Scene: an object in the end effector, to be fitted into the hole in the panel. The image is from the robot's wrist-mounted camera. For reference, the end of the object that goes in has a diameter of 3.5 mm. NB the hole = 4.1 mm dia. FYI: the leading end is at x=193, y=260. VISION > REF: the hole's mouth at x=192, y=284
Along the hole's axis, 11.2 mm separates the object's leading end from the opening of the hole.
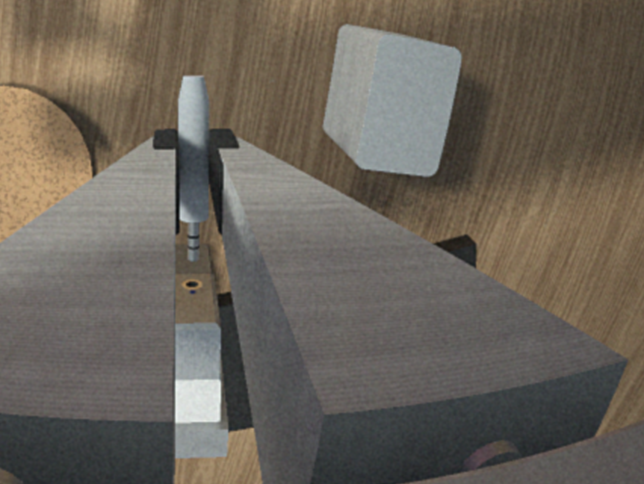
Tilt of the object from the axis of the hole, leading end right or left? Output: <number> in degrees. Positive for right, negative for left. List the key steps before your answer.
Leading end at x=193, y=260
50 mm back along its center line: x=193, y=95
If it were straight, that would be at x=191, y=97
The difference has a component of 2.7 px right
At about 3.63 px/mm, that's 2.7 / 3.63 = 0.7 mm
Its tail end leans asin(0.7 / 50) = 1° that way, so its leading end points left
Answer: -1

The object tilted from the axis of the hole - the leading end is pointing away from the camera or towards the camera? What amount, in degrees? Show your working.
Leading end at x=193, y=260
50 mm back along its center line: x=193, y=95
If it were straight, that would be at x=191, y=97
The difference has a component of 1.9 px away from the camera
At about 0.71 px/mm, that's 1.9 / 0.71 = 2.7 mm
Its tail end leans asin(2.7 / 50) = 3° that way, so its leading end points towards the camera
Answer: towards, 3 deg

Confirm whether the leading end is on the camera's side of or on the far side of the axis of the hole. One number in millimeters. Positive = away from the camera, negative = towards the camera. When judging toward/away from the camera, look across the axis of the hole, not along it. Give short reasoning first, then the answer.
Leading end at x=193, y=260, hole at x=192, y=284
Gap along the axis ≈ 11.2 mm
Pushed straight in, it lands at x=193, y=291
Its miss has a component of 7.1 px towards the camera
Scale that way ≈ 1.63 px/mm
Offset = 7.1 / 1.63 = 4.4 mm
Answer: -4.4
